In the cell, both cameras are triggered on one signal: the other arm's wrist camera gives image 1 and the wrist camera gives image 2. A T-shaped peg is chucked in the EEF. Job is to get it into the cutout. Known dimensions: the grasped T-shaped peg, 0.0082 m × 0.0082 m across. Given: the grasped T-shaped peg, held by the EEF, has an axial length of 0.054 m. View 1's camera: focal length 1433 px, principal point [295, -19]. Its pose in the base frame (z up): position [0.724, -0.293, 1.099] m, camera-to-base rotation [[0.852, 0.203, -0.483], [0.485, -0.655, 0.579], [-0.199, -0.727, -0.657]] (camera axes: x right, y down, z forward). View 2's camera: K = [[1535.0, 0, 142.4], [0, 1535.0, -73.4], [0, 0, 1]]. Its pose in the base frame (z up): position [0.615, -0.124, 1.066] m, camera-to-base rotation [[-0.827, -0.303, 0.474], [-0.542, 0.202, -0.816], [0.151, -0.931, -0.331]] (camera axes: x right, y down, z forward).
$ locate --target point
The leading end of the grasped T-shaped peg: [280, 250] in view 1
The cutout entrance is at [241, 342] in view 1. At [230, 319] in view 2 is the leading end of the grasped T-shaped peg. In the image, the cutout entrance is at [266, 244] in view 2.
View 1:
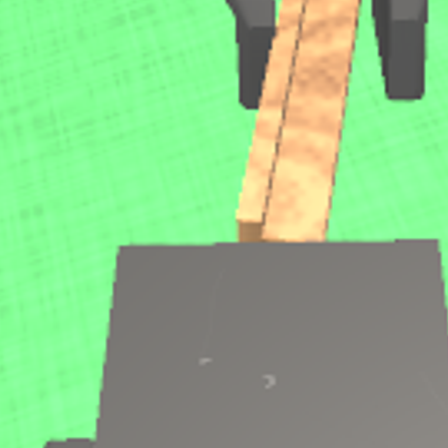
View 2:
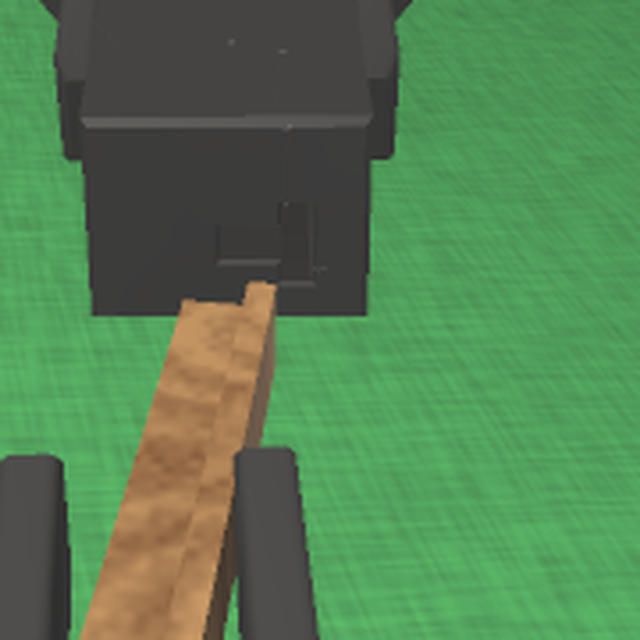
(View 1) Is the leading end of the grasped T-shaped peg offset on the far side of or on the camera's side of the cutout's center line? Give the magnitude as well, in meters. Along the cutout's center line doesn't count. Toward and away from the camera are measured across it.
0.0001 m to the camera's side

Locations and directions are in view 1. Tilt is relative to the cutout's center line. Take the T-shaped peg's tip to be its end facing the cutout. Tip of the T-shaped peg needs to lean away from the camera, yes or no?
No

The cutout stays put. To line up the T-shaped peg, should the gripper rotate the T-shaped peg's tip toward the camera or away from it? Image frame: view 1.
Rotate the tip 6° toward the camera.

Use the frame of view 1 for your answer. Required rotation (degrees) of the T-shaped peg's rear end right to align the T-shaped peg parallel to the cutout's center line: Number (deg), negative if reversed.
-8

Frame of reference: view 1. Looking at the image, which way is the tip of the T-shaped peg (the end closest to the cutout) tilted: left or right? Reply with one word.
left
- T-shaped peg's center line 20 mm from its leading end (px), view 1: [306, 98]
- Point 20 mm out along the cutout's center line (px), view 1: [245, 183]
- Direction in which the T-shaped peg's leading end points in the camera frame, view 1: [-0.13, 0.66, -0.74]
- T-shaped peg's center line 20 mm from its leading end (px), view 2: [192, 468]
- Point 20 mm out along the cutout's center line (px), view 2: [272, 391]
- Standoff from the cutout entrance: 0.0109 m
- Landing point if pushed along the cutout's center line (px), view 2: [229, 244]
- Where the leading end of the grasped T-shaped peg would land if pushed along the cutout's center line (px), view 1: [280, 341]

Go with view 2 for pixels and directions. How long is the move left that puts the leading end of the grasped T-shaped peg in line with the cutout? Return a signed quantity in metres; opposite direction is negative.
-0.0035

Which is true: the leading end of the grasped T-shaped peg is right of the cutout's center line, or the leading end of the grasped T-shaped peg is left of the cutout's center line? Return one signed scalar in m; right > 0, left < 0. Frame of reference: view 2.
-0.0035
